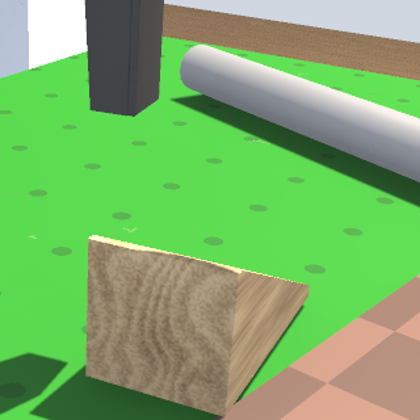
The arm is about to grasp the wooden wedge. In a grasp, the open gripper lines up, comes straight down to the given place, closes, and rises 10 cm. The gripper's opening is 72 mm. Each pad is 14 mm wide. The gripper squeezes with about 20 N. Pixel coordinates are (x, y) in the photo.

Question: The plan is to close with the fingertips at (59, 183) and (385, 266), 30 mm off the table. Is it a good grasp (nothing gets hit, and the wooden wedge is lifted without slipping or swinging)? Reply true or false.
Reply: false
